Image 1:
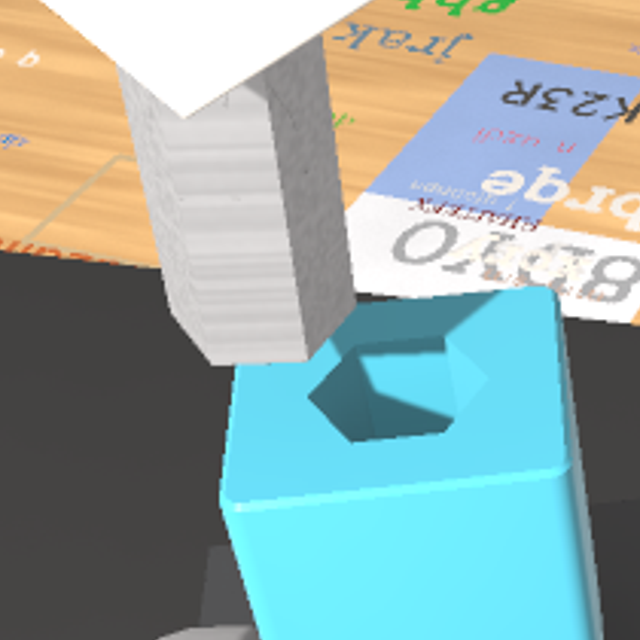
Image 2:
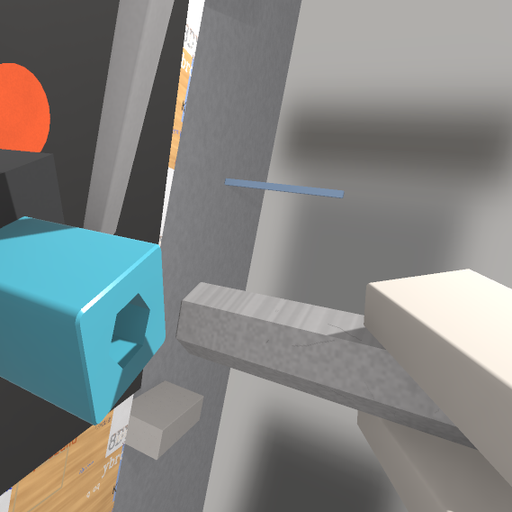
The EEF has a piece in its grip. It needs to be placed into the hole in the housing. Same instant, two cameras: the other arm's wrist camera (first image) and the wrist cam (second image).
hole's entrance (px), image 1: [398, 387]
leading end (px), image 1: [265, 313]
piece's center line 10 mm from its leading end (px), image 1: [243, 189]
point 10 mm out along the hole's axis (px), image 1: [372, 263]
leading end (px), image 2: [193, 317]
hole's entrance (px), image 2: [130, 330]
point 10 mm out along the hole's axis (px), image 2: [191, 352]
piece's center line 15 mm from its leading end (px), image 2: [291, 343]
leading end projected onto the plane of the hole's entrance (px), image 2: [153, 305]
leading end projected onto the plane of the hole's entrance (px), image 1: [287, 399]
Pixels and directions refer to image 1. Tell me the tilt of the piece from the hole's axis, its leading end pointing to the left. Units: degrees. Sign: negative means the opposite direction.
4
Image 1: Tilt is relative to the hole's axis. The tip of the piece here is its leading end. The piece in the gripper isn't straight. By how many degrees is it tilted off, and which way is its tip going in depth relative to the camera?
7°, tip away from the camera
